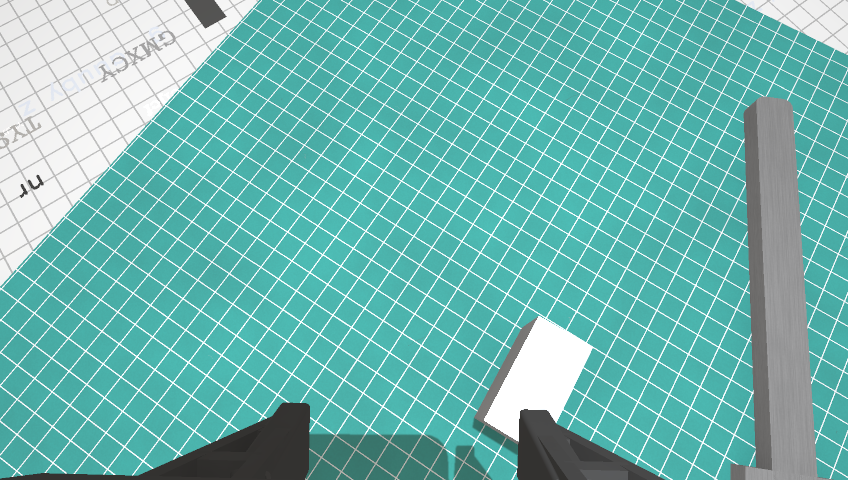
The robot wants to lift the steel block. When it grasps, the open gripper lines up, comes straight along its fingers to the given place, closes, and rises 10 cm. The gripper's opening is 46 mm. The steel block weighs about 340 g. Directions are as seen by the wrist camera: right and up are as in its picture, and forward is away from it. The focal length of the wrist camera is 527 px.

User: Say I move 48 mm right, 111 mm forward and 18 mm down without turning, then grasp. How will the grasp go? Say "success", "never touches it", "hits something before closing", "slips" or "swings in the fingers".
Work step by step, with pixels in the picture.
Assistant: Open fingertips: (476, 382) and (582, 385)
Their height above the table: 18 mm
Way in: clear.
The fingers overlap it by 22 mm from their tips.
Width at the pads: 38 mm
Once gripped, the pads press on it head-on.
Weight: about 340 g
Center of mass: (530, 384)
The pads can hold that.
Answer: success
